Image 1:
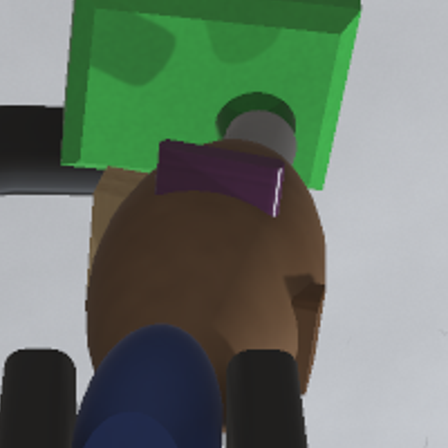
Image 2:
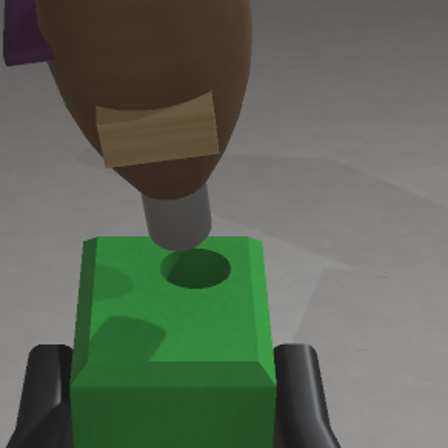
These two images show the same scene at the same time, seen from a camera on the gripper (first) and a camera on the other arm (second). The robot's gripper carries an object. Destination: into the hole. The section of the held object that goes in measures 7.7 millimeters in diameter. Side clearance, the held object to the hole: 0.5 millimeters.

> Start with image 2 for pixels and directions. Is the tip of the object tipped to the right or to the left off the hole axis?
right
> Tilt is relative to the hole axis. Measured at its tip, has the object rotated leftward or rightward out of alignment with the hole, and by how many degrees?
Rightward, 7°
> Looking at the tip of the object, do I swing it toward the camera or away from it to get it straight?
Toward
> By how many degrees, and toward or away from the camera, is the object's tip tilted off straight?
13 degrees, away from the camera.
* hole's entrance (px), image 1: (255, 127)
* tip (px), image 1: (261, 142)
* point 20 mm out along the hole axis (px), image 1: (263, 241)
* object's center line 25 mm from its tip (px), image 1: (217, 258)
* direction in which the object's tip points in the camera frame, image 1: [0.19, -0.59, 0.78]
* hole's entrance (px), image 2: (195, 268)
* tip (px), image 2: (180, 228)
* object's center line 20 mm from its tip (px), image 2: (158, 96)
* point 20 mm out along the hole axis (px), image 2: (196, 119)
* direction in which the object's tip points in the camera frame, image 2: [0.10, 0.59, 0.80]
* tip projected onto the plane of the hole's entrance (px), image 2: (180, 267)
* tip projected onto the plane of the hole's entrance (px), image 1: (259, 112)
